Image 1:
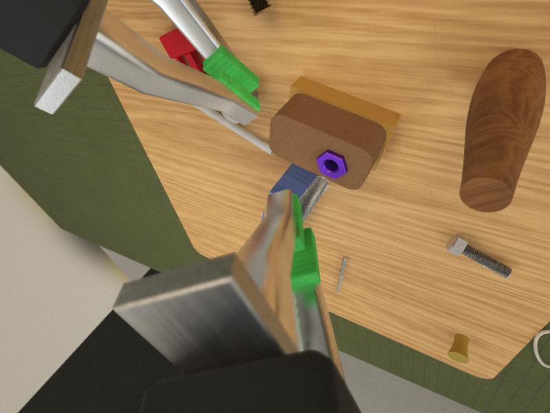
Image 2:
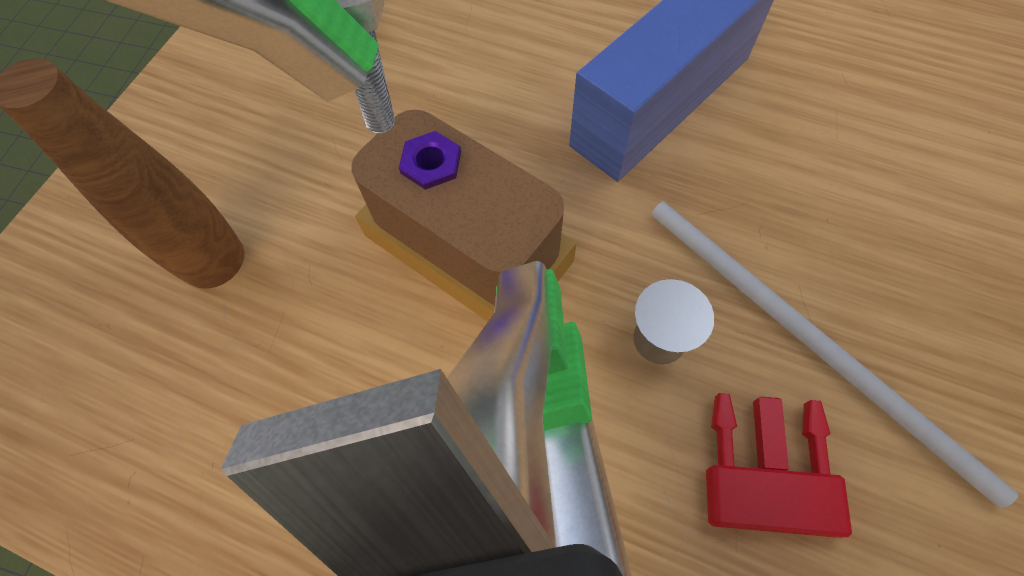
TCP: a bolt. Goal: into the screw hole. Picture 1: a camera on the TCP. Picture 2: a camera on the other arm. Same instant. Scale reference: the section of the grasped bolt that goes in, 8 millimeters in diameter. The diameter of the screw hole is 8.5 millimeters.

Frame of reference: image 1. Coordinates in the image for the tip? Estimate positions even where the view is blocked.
(322, 181)
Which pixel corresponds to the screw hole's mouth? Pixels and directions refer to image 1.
(330, 166)
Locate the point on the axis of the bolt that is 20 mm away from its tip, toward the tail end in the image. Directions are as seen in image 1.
(303, 207)
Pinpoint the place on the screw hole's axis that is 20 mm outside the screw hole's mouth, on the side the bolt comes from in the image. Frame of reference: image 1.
(315, 188)
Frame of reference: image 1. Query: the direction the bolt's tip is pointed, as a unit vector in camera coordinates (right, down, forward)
[0.54, -0.66, 0.53]
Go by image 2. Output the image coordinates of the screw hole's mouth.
(429, 156)
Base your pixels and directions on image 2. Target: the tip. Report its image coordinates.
(380, 122)
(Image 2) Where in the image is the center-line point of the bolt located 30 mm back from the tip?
(355, 29)
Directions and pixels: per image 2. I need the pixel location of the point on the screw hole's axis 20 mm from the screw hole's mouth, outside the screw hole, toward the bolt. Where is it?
(418, 110)
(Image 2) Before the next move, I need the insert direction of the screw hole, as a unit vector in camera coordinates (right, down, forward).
[0.02, 0.41, 0.91]
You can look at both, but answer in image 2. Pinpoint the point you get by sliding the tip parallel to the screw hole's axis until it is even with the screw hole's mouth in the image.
(397, 174)
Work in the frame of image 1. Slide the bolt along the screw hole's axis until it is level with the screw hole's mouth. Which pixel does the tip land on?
(339, 155)
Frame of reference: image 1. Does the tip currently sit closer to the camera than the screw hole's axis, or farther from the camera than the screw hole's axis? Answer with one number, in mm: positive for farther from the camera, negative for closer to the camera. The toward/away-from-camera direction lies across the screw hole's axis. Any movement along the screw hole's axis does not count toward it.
-11.0
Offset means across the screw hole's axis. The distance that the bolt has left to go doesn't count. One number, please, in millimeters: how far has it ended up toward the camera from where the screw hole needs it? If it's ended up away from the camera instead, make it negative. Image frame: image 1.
+11.0 mm
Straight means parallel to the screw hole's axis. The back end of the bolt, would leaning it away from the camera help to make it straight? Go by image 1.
No
